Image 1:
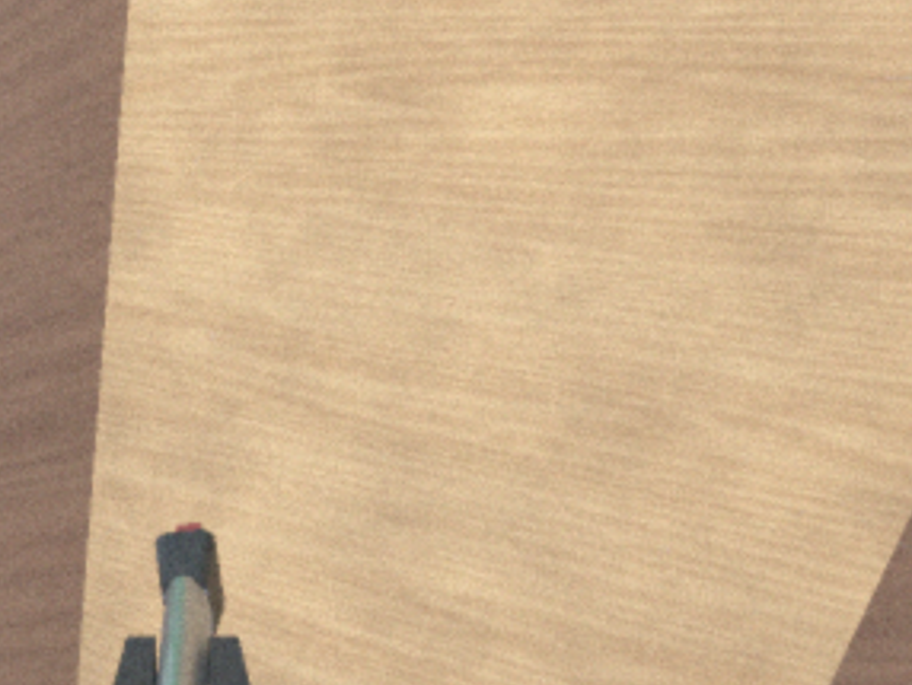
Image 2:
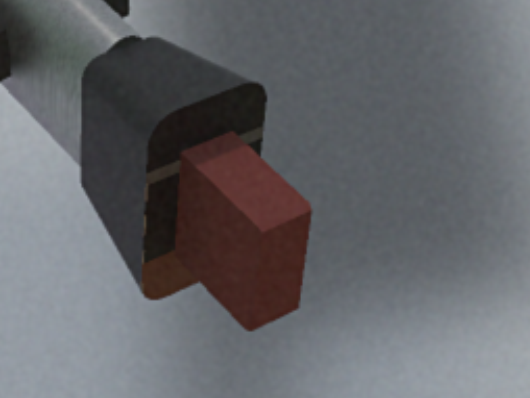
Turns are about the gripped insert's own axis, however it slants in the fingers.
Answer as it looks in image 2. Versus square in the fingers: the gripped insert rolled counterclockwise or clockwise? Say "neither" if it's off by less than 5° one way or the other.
clockwise
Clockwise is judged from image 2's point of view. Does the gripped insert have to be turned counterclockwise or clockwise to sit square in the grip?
counterclockwise
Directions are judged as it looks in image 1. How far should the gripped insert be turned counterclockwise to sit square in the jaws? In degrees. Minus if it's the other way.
-8.0
